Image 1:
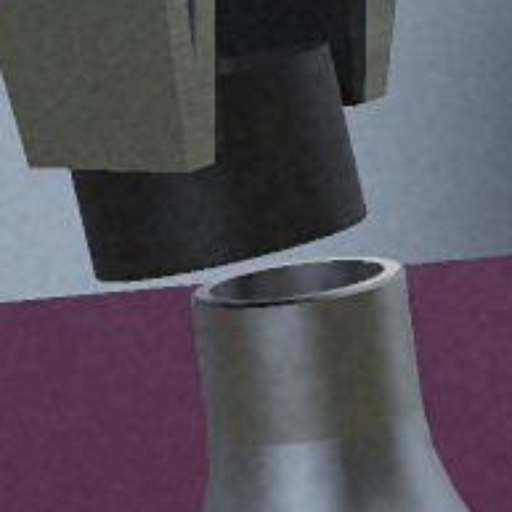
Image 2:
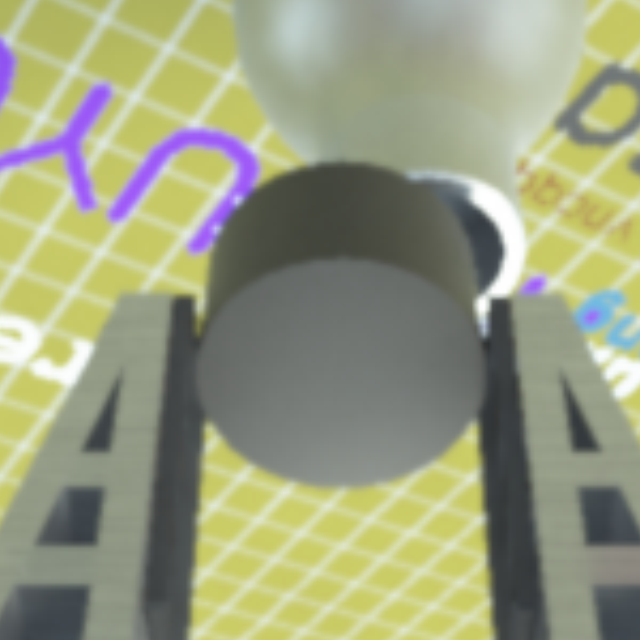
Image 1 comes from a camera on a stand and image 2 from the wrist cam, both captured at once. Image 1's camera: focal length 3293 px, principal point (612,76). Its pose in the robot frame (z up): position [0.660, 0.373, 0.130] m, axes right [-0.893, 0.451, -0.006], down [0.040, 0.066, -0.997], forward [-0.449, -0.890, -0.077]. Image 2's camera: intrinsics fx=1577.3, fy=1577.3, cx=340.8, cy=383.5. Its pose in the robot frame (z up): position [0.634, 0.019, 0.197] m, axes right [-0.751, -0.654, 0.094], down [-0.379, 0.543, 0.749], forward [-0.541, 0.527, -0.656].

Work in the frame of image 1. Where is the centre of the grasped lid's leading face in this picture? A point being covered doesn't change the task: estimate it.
(232,247)
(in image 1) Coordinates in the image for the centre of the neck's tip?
(297,279)
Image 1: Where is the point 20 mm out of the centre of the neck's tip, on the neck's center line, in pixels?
(269,67)
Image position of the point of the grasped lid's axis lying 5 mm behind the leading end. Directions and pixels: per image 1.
(219,194)
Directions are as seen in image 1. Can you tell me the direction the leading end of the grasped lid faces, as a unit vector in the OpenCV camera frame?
[0.22, 0.97, 0.09]
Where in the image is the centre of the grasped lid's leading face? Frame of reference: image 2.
(341,275)
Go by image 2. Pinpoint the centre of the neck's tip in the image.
(423,256)
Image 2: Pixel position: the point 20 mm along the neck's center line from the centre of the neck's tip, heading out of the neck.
(432,400)
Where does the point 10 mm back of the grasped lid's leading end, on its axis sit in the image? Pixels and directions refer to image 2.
(341,337)
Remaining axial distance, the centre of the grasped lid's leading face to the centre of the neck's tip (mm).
4.9 mm
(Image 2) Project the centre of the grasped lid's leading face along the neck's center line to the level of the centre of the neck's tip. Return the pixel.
(340,243)
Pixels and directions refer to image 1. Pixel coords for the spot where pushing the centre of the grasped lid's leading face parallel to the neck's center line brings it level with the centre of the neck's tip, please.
(239,299)
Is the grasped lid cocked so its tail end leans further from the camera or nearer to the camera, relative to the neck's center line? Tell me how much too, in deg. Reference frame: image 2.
Nearer, 6°
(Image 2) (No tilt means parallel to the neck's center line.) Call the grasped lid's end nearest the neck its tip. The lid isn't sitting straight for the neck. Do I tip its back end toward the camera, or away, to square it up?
Away
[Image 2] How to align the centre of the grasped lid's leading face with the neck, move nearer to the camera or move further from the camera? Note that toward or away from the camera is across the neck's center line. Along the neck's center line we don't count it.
Further
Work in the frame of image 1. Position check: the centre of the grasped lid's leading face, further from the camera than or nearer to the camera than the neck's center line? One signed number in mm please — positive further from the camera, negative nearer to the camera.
-6.2
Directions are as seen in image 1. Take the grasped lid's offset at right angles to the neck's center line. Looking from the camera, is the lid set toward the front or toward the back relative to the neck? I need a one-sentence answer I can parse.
It is set toward the front.
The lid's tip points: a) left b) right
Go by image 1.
b
